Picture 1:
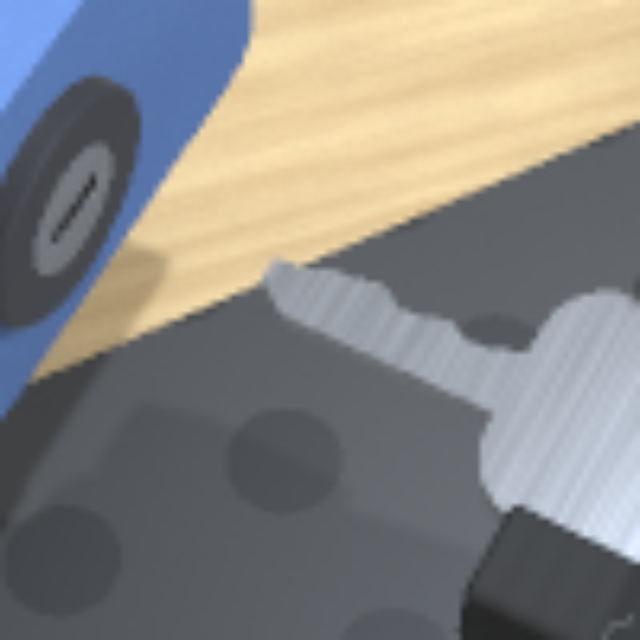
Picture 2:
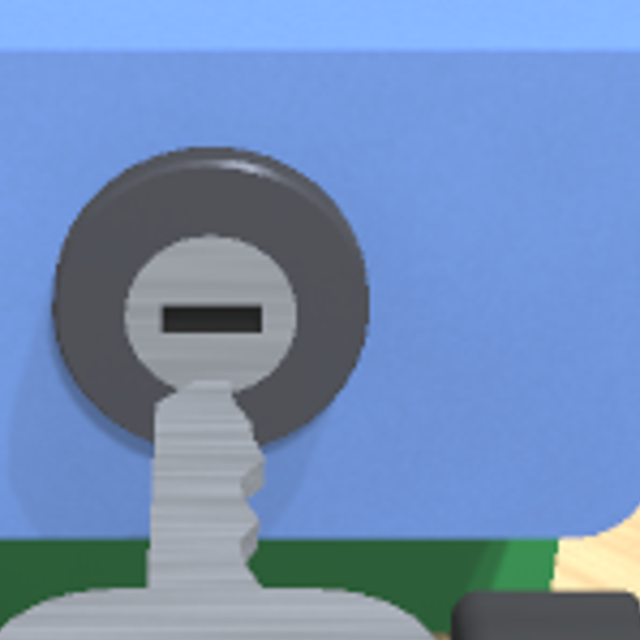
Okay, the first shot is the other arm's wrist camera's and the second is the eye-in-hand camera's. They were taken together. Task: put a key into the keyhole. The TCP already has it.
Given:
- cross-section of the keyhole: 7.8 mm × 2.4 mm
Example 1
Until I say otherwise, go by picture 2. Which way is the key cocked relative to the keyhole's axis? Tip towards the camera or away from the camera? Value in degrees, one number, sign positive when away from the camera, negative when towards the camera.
1
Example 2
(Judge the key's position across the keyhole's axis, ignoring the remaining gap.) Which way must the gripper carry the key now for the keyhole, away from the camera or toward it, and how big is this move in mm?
Away from the camera, 5.3 mm.
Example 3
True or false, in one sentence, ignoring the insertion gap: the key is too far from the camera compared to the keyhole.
False, it is not too far from the camera.
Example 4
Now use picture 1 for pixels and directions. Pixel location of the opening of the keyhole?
[73, 209]
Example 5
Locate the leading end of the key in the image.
[269, 272]
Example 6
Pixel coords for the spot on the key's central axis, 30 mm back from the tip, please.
[578, 414]
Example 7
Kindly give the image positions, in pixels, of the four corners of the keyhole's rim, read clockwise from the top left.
[94, 171], [96, 185], [52, 248], [50, 235]
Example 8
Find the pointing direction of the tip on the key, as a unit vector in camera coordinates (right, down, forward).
[-0.88, -0.40, 0.26]
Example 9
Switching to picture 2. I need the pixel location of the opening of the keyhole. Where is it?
[211, 318]
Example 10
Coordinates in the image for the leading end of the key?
[212, 393]
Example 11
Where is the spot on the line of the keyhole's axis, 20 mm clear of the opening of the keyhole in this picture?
[210, 456]
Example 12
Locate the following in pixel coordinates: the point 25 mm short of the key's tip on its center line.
[214, 622]
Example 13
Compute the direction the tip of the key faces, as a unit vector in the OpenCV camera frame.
[0.00, -0.65, 0.76]
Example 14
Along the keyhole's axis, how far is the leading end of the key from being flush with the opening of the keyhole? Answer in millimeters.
20.7 mm
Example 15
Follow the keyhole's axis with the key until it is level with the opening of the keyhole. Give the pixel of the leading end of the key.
[212, 253]
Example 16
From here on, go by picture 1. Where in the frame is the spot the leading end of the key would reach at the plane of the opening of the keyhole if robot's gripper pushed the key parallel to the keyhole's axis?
[68, 178]
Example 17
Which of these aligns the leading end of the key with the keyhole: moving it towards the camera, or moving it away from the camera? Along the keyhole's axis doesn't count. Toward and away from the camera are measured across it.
Away
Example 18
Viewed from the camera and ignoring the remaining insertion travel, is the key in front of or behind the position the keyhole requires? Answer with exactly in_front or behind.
in_front
